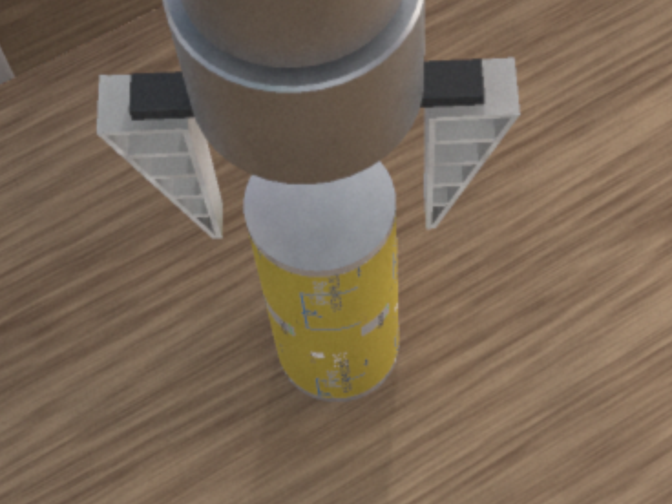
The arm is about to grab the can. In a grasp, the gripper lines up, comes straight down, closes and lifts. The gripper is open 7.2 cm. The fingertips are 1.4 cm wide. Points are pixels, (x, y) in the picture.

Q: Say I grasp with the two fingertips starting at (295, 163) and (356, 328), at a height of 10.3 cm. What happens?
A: It's held firmly, and lifts cleanly.
